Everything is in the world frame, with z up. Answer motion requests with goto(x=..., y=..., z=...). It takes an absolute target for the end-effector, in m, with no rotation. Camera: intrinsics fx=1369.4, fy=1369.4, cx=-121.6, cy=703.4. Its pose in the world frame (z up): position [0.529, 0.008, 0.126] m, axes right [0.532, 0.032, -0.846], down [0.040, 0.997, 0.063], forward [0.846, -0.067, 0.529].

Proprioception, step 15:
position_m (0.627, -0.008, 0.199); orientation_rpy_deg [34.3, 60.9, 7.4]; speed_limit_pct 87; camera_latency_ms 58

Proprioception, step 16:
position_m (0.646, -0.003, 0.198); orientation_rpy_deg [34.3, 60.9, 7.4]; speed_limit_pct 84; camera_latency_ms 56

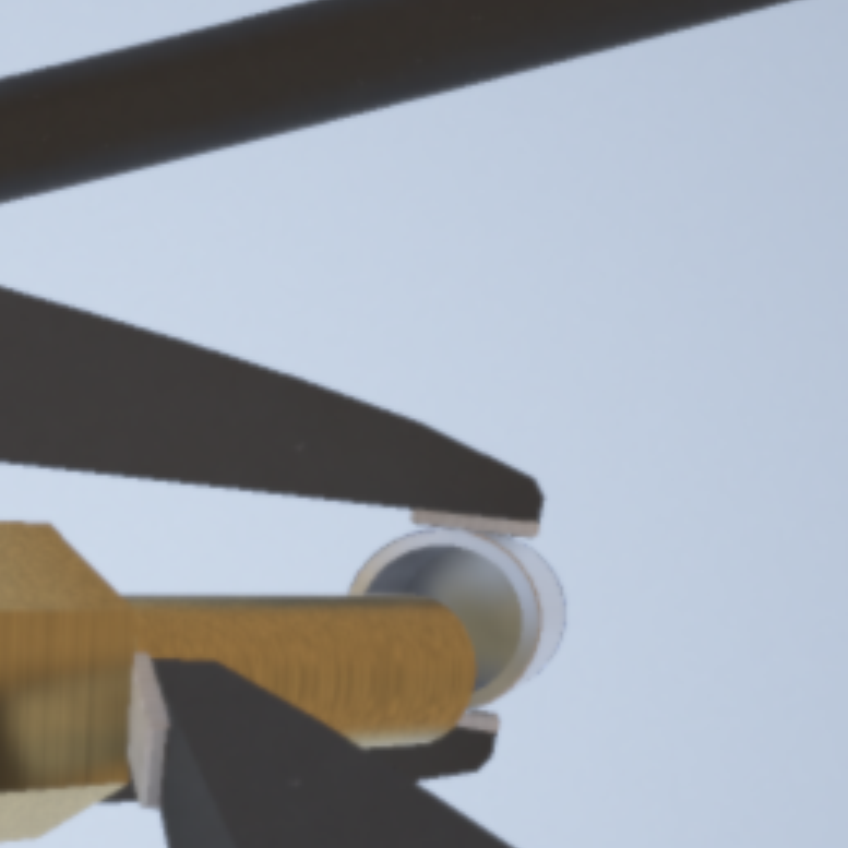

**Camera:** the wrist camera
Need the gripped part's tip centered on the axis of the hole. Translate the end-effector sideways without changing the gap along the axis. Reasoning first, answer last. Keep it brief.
Now at (0.646, -0.003, 0.198)
Move by (-0.001, -0.005, 0.000)
x: 0.646 - 0.001 = 0.645
y: -0.003 - 0.005 = -0.008
z: 0.198 + 0.000 = 0.198
=> goto(x=0.645, y=-0.008, z=0.198)
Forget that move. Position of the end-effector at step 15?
(0.627, -0.008, 0.199)
